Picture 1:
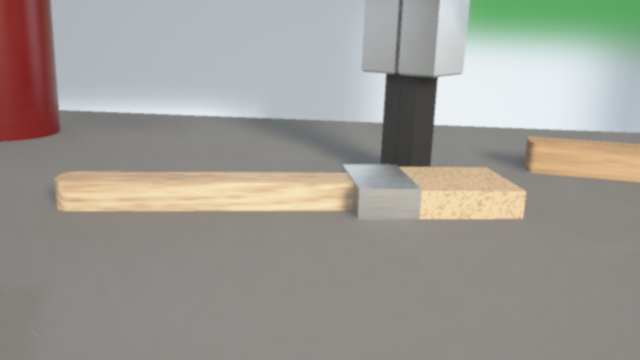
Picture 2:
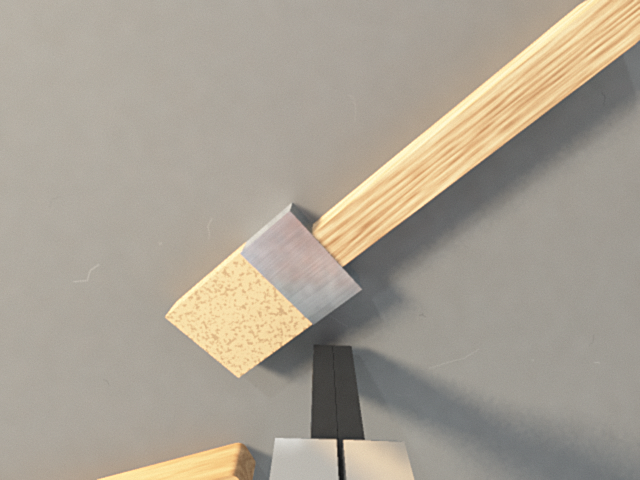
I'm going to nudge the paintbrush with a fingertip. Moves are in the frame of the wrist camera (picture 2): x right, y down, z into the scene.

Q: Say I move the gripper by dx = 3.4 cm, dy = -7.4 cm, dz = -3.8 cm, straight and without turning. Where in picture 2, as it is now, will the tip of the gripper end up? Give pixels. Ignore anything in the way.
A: (431, 198)

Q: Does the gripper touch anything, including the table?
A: Yes.

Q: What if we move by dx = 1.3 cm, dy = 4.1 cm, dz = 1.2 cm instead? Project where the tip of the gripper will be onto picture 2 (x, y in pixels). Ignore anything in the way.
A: (356, 433)

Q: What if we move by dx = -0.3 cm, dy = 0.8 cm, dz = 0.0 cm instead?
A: (324, 381)

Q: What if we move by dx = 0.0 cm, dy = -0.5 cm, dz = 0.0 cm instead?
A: (331, 354)

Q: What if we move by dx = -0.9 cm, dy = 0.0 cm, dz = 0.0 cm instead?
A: (312, 363)
